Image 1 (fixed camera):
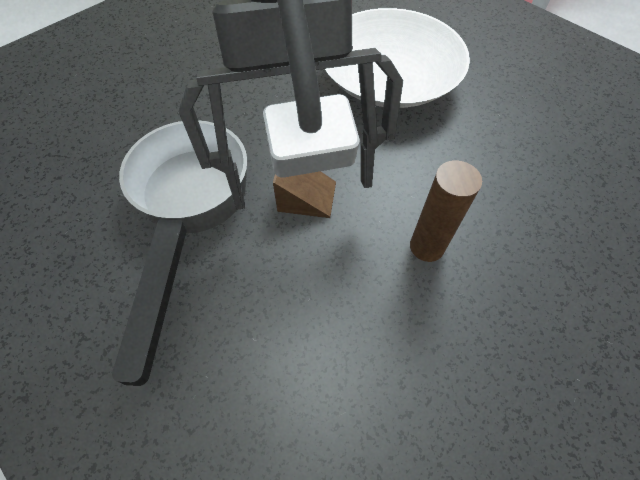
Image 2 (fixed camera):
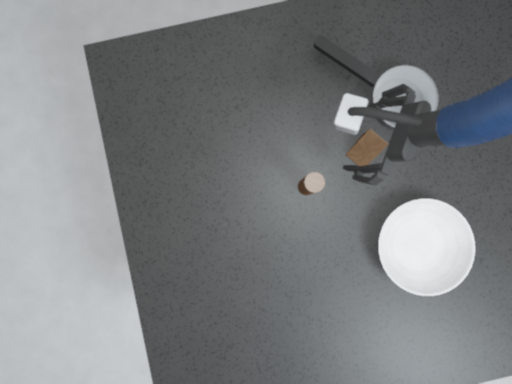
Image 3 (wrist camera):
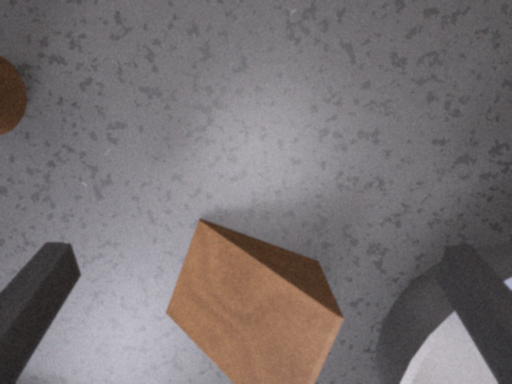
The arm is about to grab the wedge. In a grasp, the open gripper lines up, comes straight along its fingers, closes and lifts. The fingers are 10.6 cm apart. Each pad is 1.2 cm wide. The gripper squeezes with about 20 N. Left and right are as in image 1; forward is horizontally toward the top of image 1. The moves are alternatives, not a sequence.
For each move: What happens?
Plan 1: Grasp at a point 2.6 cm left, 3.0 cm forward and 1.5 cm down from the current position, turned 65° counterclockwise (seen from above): It's held firmly, and lifts cleanly.
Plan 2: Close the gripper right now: The fingers miss it, and close on air.
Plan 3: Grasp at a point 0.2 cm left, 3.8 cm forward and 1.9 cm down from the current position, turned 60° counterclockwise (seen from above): It's held firmly, and lifts cleanly.
